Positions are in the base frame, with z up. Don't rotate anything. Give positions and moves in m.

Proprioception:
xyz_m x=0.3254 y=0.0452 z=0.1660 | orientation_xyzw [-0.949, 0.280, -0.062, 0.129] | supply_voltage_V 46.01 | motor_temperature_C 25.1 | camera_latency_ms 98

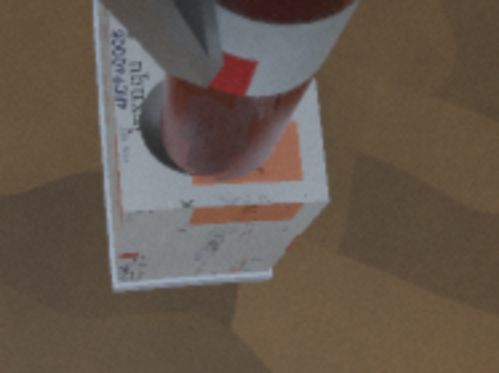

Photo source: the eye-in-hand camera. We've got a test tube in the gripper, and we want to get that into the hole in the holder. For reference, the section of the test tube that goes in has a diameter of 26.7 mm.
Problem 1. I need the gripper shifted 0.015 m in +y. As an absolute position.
x=0.3254 y=0.0602 z=0.1660
